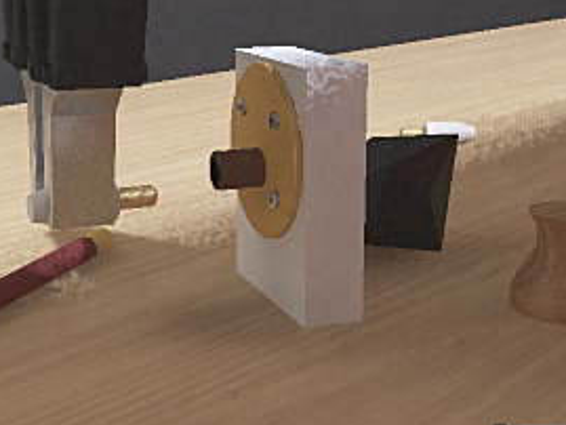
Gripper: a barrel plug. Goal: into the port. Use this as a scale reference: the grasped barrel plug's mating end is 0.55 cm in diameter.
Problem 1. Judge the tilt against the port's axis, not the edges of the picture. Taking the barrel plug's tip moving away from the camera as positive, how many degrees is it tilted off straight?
5°
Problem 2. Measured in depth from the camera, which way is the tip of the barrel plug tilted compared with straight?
Away from the camera
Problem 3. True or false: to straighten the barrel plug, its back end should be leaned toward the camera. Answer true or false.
false
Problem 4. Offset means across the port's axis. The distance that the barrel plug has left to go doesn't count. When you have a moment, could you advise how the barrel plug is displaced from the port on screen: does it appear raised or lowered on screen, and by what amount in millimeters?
Lowered, 4.7 mm
